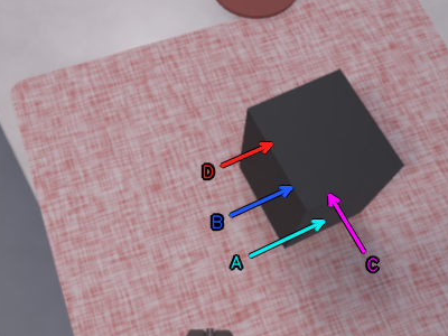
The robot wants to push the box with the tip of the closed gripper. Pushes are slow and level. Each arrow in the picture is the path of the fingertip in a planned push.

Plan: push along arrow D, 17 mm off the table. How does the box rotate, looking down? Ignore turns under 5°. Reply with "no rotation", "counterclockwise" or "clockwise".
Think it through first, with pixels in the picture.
The push goes from (222, 165) to (270, 144).
In the picture, it goes mostly right.
The center of mass is at (310, 166). Projected to the push's height, it's at (303, 180).
The push's line passes above the center of mass.
Pushing right, above the center of mass, turns it clockwise.
Answer: clockwise
